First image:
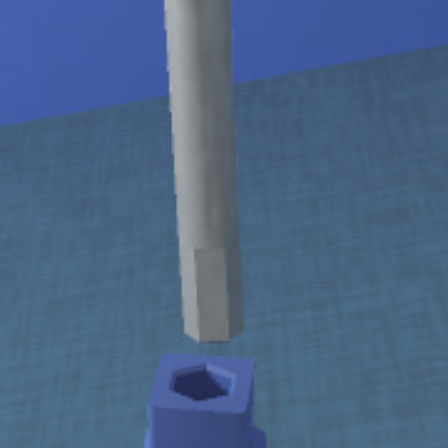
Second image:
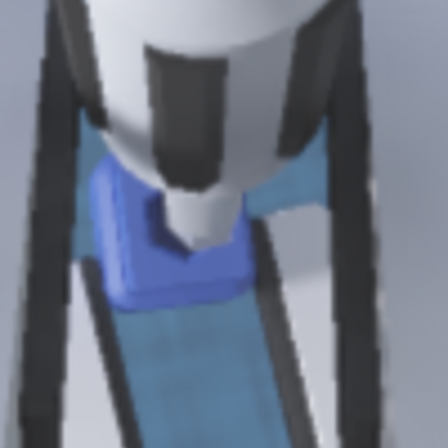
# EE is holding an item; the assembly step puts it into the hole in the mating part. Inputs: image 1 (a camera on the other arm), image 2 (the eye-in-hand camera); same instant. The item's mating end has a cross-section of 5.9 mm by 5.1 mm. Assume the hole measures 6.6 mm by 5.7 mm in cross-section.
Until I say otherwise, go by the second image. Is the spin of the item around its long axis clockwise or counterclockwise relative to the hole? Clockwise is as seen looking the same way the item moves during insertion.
clockwise
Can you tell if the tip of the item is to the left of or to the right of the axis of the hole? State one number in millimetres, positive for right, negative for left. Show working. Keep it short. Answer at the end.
Tip at (203, 217), hole at (183, 219)
Gap along the axis ≈ 5.8 mm
Pushed straight in, it lands at (197, 221)
Its miss has a component of 14.2 px right
Scale that way ≈ 11.9 px/mm
Offset = 14.2 / 11.9 = 1.2 mm
=> 1.2
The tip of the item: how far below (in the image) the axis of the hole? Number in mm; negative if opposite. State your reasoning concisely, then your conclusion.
Tip at (203, 217), hole at (183, 219)
Gap along the axis ≈ 5.8 mm
Pushed straight in, it lands at (197, 221)
Its miss has a component of 2.6 px toward the bottom of the picture
Scale that way ≈ 11.92 px/mm
Offset = 2.6 / 11.92 = 0.2 mm
=> 0.2
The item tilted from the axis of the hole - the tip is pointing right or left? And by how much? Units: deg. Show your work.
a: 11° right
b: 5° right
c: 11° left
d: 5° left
Tip at (203, 217)
50 mm back along its center line: (205, 109)
If it were straight, that would be at (267, 174)
The difference has a component of 61.8 px left
At about 15.4 px/mm, that's 61.8 / 15.4 = 4.0 mm
Its tail end leans asin(4.0 / 50) = 5° that way, so its tip points right
=> b
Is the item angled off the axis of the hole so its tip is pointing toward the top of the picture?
no
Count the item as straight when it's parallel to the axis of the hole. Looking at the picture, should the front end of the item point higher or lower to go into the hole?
higher
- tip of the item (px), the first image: (214, 334)
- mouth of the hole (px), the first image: (202, 382)
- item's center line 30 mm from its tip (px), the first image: (198, 25)
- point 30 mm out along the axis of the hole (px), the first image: (205, 96)
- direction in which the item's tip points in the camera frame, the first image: [0.05, 0.85, 0.53]
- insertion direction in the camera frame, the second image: [-0.04, 0.10, 0.99]
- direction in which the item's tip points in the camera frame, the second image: [0.04, 0.18, 0.98]
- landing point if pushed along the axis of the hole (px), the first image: (213, 384)
